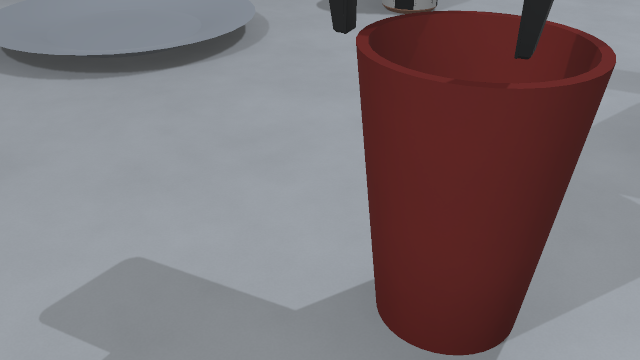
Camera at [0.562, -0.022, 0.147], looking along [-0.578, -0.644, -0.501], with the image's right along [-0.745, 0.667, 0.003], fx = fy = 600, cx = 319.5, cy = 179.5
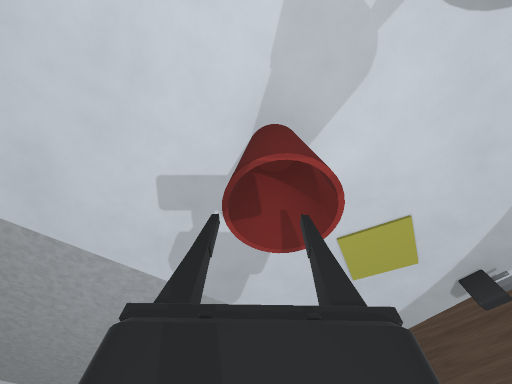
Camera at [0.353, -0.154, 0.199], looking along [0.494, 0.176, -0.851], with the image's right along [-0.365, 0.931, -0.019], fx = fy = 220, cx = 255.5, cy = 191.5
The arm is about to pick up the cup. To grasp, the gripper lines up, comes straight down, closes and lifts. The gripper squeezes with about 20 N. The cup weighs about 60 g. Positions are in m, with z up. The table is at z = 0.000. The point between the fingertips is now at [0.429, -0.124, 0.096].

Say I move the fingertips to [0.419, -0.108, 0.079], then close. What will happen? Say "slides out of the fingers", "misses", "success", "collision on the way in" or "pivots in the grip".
collision on the way in
